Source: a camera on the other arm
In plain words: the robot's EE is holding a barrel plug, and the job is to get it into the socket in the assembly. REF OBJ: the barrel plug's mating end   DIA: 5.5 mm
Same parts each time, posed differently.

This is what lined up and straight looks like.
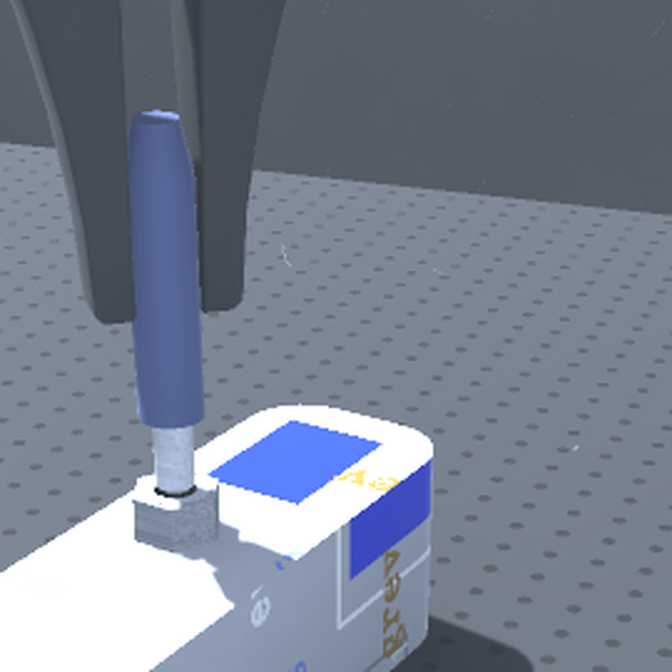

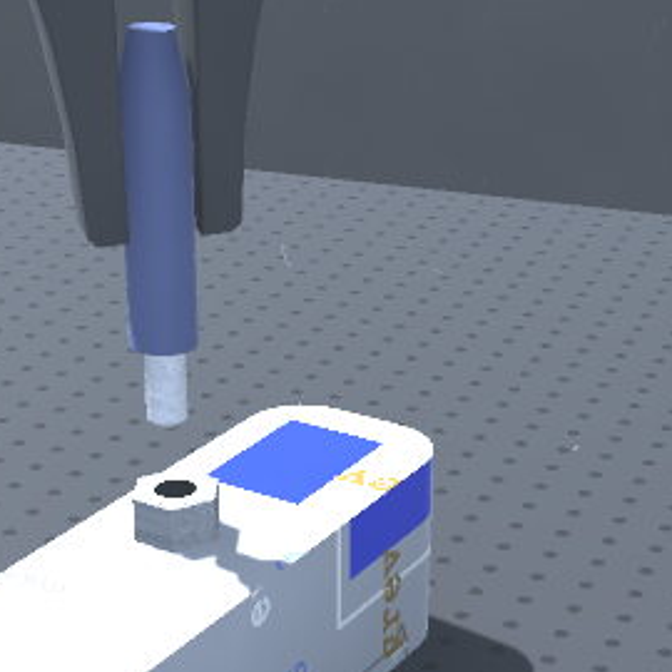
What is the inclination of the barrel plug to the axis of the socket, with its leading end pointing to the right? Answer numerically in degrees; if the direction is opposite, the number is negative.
-1
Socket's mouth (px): [175, 489]
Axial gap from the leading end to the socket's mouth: 0.0108 m

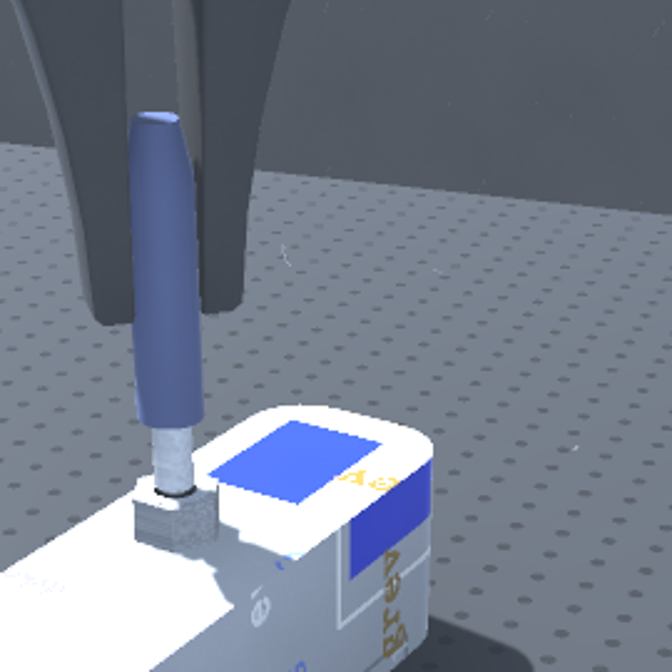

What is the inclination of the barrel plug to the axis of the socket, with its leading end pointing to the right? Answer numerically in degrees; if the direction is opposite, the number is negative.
0
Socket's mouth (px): [175, 489]
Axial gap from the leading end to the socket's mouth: 0.0002 m
